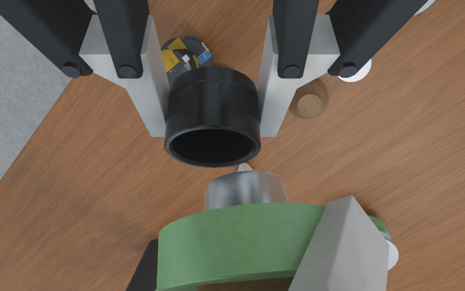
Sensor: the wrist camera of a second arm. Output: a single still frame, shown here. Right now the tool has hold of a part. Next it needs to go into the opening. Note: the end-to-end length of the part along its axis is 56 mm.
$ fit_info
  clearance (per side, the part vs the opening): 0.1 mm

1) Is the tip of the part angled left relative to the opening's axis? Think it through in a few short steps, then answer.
Tip at [243, 186]
30 mm back along its center line: [255, 280]
If it were straight, that would be at [247, 280]
The difference has a component of 7.5 px right
At about 3.29 px/mm, that's 7.5 / 3.29 = 2.3 mm
Its back end leans asin(2.3 / 30) = 4° that way, so its tip points left
Final answer: Yes
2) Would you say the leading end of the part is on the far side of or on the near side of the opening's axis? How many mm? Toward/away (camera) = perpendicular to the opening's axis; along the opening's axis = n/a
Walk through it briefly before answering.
Tip at [243, 186], opening at [212, 150]
Gap along the axis ≈ 10.9 mm
Pushed straight in, it lands at [242, 158]
Its miss has a component of 8.6 px to the far side
Scale that way ≈ 1.15 px/mm
Offset = 8.6 / 1.15 = 7.5 mm
Final answer: Far side, 7.5 mm
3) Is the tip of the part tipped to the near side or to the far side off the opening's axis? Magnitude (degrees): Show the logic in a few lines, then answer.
If it were straight, the part would be seen about 72° from end-on
It's seen about 68° from end-on
Its back end leans 72 - 68 = 4° to the near side, so its tip points to the far side
Final answer: Far side, 4 degrees
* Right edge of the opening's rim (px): [253, 149]
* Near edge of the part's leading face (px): [245, 170]
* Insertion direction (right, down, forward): [0.00, -0.88, 0.47]
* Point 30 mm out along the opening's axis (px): [211, 239]
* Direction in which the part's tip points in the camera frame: [-0.07, -0.85, 0.52]
